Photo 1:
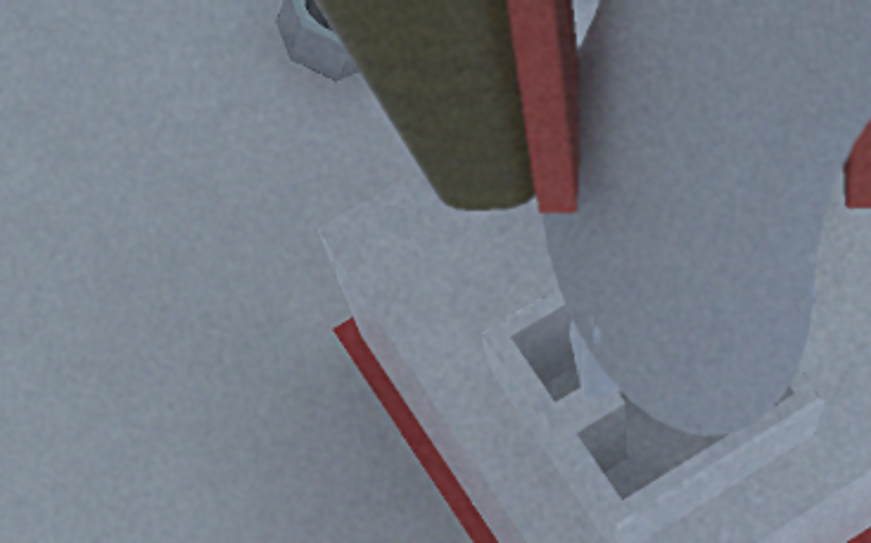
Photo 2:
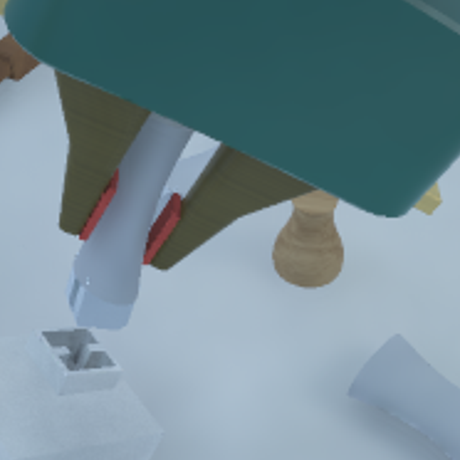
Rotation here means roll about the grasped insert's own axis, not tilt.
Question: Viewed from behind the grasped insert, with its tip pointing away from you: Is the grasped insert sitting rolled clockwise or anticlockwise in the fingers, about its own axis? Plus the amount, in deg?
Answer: anticlockwise, 13 degrees
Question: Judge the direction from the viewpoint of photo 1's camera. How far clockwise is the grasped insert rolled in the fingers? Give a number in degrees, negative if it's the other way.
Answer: -13
